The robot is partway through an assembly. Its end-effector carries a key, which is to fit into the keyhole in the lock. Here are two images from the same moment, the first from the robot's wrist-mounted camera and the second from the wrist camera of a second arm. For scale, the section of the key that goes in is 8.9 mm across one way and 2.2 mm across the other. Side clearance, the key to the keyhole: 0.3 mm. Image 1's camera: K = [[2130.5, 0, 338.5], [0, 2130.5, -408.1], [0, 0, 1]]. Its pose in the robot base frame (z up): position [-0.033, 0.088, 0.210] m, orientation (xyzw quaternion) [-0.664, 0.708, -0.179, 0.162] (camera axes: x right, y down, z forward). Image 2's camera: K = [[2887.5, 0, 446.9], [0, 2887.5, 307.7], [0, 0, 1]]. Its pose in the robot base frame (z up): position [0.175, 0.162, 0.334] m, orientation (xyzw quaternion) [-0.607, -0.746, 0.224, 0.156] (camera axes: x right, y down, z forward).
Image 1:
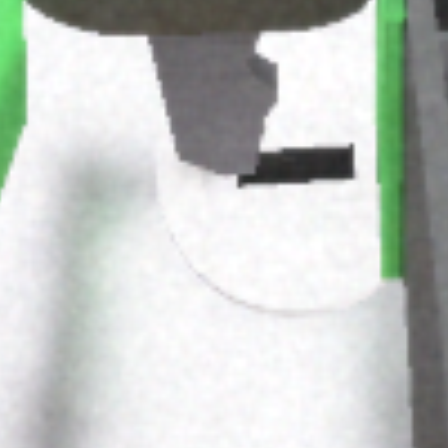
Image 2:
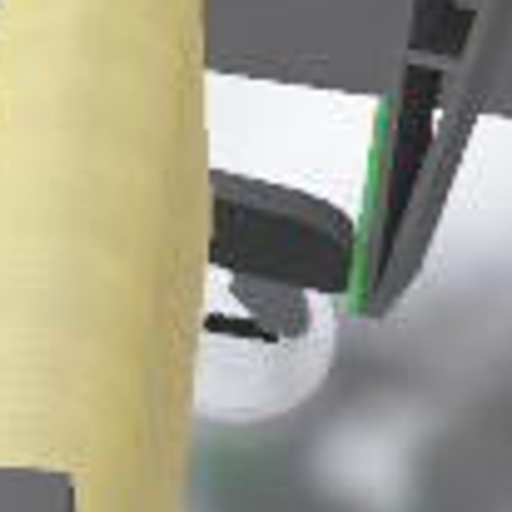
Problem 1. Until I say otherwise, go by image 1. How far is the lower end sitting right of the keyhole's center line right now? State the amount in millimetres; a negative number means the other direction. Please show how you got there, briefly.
Lower end at [238, 162], keyhole at [295, 165]
Gap along the axis ≈ 2.0 mm
Pushed straight in, it lands at [239, 168]
Its miss has a component of 56.2 px left
Scale that way ≈ 12.47 px/mm
Offset = 56.2 / 12.47 = 4.5 mm
Answer: -4.5
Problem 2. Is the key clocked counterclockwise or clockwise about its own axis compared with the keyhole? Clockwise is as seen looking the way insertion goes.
clockwise
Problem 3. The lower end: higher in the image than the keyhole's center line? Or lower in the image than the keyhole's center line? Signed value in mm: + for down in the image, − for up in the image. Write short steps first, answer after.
Lower end at [238, 162], keyhole at [295, 165]
Gap along the axis ≈ 2.0 mm
Pushed straight in, it lands at [239, 168]
Its miss has a component of 2.7 px down in the image
Scale that way ≈ 12.59 px/mm
Offset = 2.7 / 12.59 = 0.2 mm
Answer: 0.2
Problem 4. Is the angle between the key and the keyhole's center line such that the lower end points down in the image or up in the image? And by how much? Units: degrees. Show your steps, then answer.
Lower end at [238, 162]
20 mm back along its center line: [213, 37]
If it were straight, that would be at [229, 97]
The difference has a component of 62.1 px up in the image
At about 13.79 px/mm, that's 62.1 / 13.79 = 4.5 mm
Its back end leans asin(4.5 / 20) = 13° that way, so its lower end points down in the image
Answer: down, 13°
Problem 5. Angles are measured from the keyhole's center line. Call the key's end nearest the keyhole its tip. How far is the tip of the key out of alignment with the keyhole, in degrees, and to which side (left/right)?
4 degrees, right
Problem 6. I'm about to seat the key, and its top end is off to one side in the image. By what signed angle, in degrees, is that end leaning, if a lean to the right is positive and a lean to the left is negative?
-4°
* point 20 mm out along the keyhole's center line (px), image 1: [292, 101]
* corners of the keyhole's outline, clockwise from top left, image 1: [235, 152], [353, 144], [355, 179], [236, 187]
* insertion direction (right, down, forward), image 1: [-0.01, 0.47, 0.88]
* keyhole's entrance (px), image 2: [242, 327]
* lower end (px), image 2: [276, 326]
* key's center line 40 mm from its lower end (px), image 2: [240, 212]
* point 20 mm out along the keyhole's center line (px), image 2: [224, 237]
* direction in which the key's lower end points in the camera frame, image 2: [0.04, 0.31, 0.95]
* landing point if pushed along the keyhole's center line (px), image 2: [278, 334]
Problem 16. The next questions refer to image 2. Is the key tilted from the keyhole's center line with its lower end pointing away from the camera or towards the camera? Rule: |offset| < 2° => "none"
away
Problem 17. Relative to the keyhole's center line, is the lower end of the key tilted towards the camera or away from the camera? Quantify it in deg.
away, 13°
